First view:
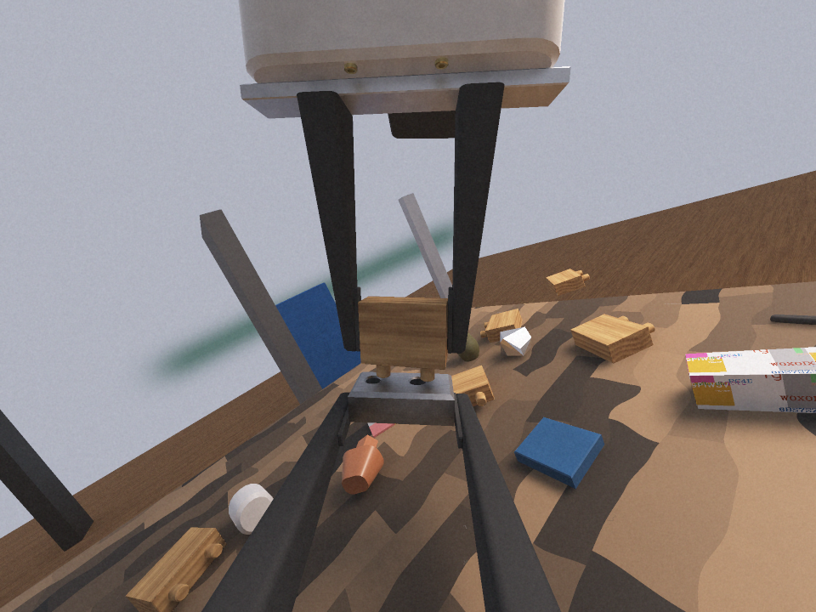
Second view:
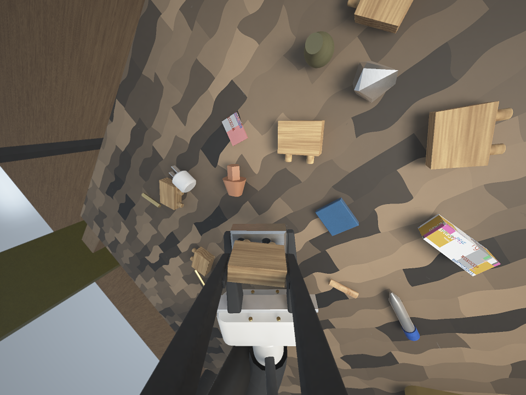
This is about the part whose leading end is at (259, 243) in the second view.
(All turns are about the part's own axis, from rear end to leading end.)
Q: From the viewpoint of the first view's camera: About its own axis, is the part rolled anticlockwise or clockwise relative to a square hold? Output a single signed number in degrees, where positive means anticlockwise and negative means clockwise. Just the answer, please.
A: -7
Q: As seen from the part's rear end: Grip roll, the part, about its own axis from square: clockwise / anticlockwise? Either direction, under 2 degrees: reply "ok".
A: Clockwise
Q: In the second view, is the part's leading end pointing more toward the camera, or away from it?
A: Away
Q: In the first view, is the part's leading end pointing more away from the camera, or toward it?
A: Away
